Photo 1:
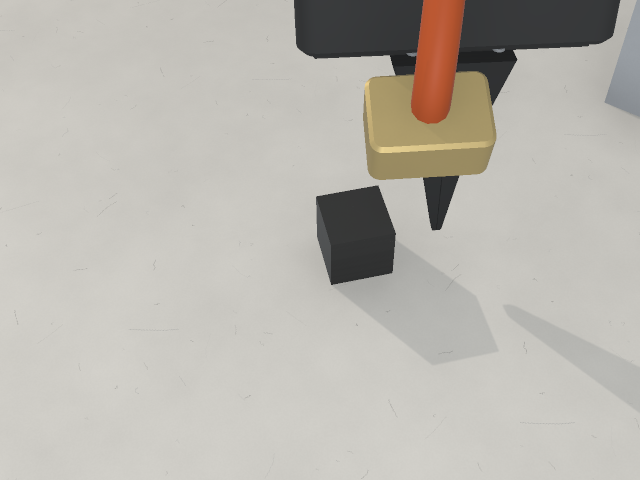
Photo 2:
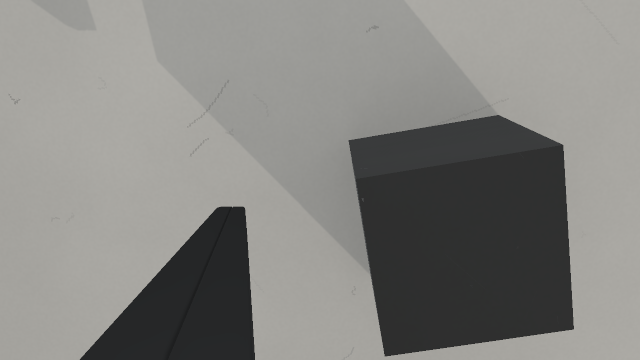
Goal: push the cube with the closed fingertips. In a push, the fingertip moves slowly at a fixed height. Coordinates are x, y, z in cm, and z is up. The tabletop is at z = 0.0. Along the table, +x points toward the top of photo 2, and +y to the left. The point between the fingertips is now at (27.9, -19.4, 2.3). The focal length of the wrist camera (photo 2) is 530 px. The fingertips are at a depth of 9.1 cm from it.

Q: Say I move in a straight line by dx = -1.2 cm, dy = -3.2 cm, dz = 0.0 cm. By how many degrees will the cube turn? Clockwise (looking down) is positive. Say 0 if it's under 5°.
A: -21
